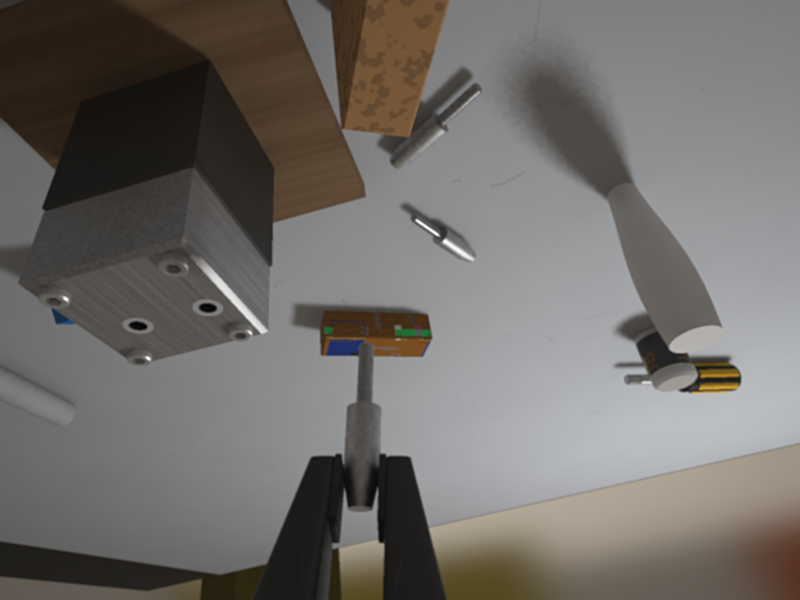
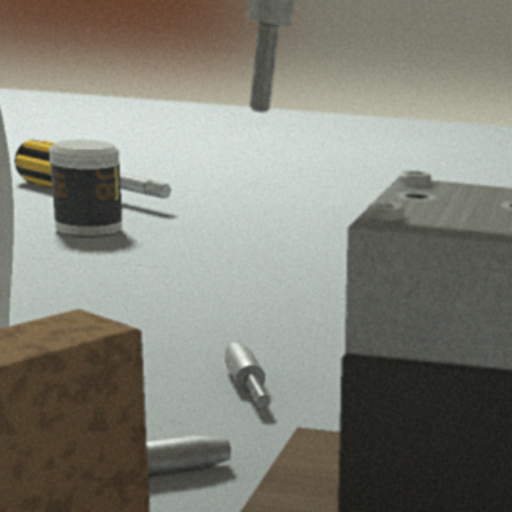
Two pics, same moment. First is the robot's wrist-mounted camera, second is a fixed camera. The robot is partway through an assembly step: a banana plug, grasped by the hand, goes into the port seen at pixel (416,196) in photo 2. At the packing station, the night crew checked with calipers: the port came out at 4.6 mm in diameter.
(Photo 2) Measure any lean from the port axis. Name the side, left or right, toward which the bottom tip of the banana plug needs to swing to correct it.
right
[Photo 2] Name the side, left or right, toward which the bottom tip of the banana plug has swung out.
left
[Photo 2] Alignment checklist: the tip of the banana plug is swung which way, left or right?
left
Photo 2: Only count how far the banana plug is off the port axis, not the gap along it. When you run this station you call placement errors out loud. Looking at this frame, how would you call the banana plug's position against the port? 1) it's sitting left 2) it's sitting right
1
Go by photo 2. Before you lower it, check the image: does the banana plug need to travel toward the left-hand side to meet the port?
No
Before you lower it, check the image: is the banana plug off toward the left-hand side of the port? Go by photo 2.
Yes
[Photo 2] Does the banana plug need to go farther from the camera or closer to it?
Closer to the camera, by 26 mm.
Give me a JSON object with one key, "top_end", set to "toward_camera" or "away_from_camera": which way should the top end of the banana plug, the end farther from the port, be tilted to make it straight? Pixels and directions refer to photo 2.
{"top_end": "away_from_camera"}
